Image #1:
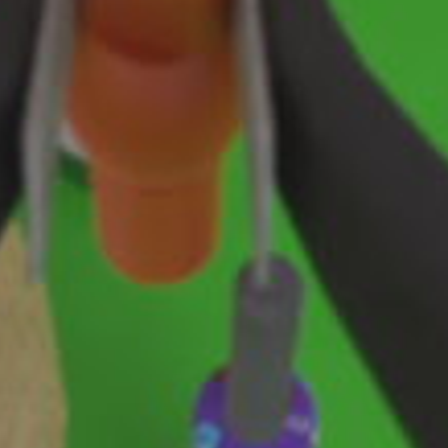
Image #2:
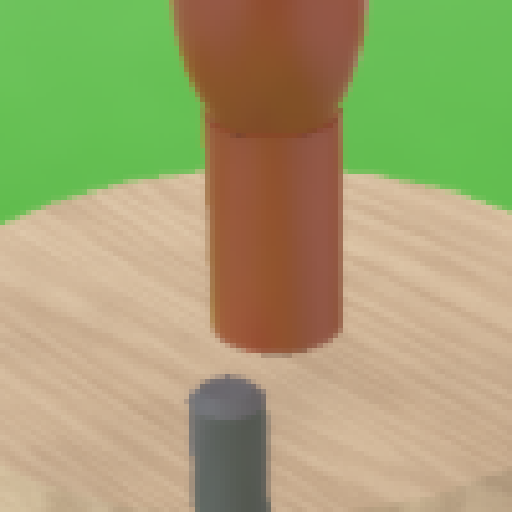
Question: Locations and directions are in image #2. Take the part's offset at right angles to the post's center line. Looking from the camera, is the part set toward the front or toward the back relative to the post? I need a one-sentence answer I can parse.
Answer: It is set toward the back.
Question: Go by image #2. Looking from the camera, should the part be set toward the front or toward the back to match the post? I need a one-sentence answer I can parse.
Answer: It should be set toward the front.
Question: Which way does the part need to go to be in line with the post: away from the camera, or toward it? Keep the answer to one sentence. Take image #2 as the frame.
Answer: It needs to go toward the camera.
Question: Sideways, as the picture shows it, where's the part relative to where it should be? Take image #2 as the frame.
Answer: Too far right
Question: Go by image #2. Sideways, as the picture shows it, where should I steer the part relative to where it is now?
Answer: Further left
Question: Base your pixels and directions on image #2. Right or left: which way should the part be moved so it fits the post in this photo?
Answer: left
